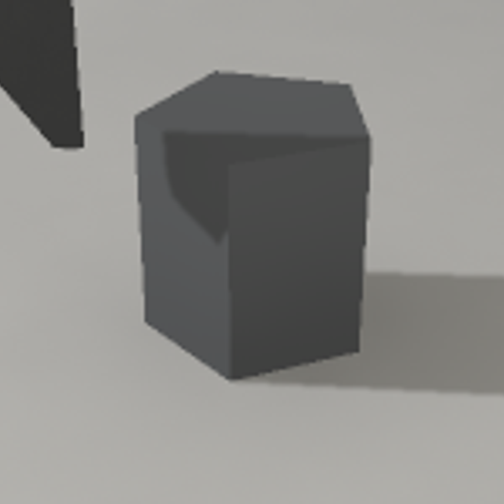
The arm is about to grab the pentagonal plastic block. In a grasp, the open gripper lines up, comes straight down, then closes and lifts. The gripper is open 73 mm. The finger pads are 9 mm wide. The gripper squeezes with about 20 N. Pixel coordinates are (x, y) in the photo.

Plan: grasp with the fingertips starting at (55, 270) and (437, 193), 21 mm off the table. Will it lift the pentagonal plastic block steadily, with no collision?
Yes
